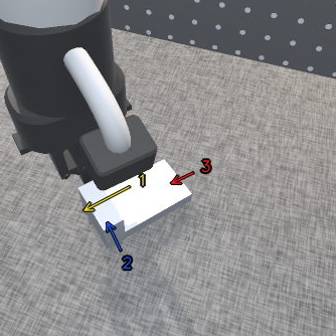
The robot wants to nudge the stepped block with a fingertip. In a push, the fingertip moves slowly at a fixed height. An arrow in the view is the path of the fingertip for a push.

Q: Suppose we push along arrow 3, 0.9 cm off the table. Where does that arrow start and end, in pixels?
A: From [193, 172] to [172, 183]

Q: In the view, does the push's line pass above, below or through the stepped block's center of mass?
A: Through it

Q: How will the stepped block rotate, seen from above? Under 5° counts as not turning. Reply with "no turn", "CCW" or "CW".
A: no turn
